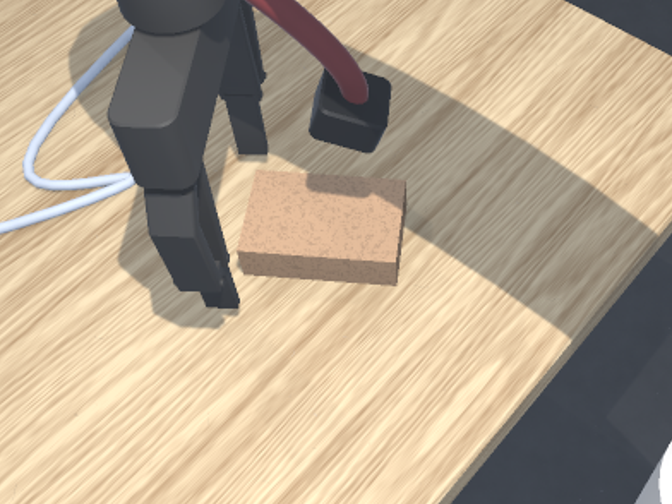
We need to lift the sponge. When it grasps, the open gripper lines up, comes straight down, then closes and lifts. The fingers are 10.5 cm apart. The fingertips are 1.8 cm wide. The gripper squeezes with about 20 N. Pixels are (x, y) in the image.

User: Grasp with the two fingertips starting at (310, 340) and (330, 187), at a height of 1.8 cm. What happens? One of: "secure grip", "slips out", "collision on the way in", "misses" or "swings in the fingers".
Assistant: collision on the way in
